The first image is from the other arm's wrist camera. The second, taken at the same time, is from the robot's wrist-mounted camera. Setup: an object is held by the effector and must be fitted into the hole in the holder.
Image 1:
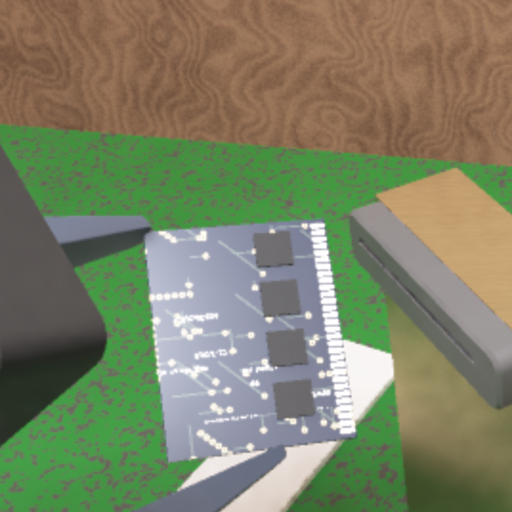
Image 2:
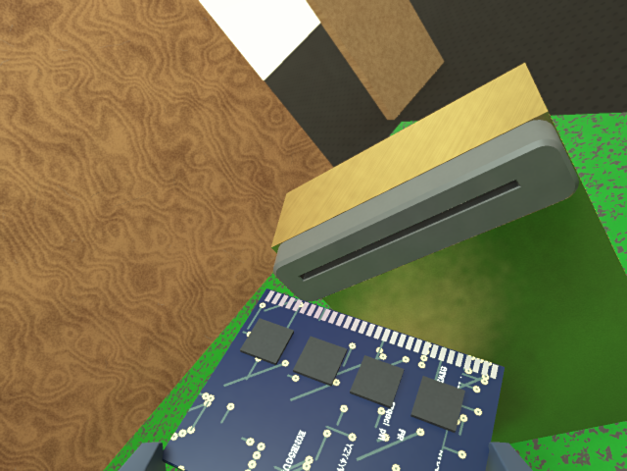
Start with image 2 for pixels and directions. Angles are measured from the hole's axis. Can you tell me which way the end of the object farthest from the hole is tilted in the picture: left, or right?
Left
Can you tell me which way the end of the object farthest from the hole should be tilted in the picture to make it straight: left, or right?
Right
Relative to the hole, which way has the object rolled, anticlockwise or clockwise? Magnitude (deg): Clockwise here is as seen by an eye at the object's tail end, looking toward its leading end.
36° clockwise
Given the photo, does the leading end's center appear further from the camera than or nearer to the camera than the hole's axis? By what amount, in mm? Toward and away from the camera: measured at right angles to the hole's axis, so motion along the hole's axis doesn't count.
15.6 mm further
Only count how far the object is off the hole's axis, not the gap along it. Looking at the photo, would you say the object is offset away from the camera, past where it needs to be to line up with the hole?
Yes
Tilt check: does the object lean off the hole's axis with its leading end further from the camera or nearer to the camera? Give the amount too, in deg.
3° nearer
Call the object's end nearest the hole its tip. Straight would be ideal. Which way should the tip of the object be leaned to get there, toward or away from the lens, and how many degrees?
Away from the lens, 3°
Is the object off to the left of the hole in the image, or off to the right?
It's off to the left.
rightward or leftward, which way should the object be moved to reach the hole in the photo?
rightward
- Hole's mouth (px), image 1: (412, 296)
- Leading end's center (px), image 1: (340, 325)
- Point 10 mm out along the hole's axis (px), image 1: (378, 309)
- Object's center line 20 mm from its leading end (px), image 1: (264, 333)
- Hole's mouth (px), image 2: (397, 236)
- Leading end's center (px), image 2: (377, 326)
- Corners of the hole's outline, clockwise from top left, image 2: (300, 275), (512, 181), (516, 187), (305, 280)
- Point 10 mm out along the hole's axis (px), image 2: (396, 264)
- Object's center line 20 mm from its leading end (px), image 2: (348, 395)
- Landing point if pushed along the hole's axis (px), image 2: (379, 278)
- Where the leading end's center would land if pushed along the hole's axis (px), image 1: (394, 305)
